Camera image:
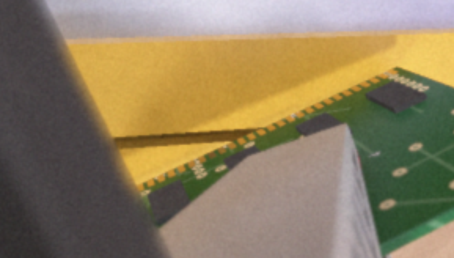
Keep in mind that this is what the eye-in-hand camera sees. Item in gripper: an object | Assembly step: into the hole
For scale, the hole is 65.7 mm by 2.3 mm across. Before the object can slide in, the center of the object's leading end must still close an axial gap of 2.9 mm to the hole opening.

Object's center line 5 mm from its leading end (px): (254, 145)
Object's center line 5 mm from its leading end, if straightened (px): (253, 145)
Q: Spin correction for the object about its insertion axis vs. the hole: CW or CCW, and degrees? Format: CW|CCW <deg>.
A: CW 21
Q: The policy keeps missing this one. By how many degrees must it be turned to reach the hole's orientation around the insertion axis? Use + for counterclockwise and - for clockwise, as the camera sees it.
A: -21°
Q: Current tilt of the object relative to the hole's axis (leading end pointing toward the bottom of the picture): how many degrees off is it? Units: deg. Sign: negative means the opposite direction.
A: 0
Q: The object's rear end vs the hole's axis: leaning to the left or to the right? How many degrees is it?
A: 1° right
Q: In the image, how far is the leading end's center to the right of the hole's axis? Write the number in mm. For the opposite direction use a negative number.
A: -1.3
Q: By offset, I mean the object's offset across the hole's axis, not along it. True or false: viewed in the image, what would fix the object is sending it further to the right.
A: True
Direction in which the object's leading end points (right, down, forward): [-0.30, -0.24, 0.92]
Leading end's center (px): (247, 138)
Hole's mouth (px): (251, 134)
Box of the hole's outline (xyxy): [74, 118, 406, 152]
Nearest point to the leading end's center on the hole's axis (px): (254, 137)
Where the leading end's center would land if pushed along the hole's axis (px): (244, 134)
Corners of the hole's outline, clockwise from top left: (74, 139), (406, 118), (406, 129), (75, 152)
